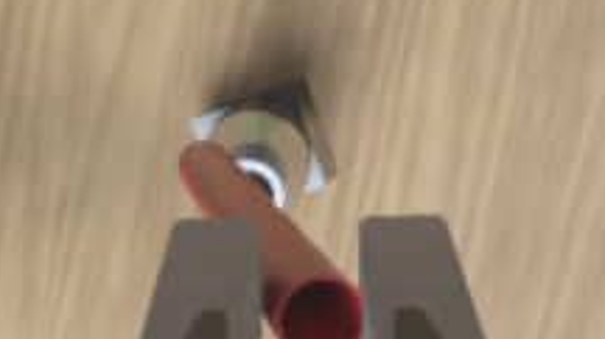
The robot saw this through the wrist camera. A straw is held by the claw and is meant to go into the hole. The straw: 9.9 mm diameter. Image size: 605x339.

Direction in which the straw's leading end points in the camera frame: [-0.15, -0.02, 0.99]
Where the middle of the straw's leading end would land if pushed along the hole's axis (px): [214, 146]
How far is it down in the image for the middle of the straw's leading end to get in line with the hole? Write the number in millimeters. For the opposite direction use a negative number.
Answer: 10.5
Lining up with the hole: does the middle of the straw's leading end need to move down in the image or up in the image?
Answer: Down
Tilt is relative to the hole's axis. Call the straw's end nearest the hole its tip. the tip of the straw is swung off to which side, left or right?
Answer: left
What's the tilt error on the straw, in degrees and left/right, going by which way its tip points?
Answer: 9.7° left
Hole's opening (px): [247, 196]
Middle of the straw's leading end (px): [204, 166]
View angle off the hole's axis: 9.2°
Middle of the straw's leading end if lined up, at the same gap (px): [240, 222]
